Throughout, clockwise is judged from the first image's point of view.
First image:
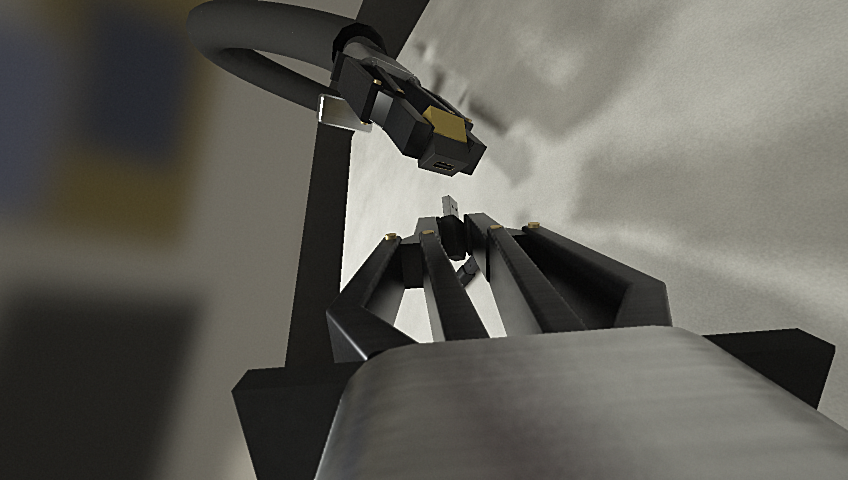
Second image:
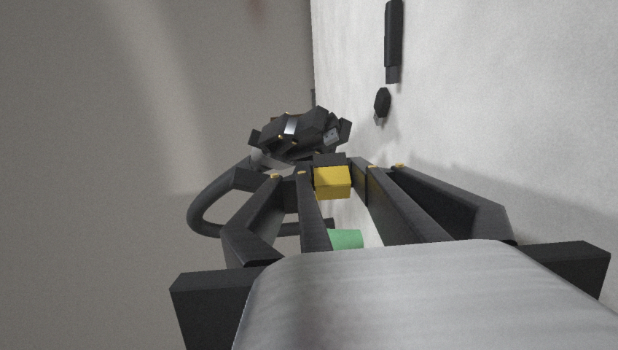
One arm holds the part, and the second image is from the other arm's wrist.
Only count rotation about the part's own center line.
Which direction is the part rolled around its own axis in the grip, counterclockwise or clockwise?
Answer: Counterclockwise
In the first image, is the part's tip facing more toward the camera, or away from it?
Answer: Away
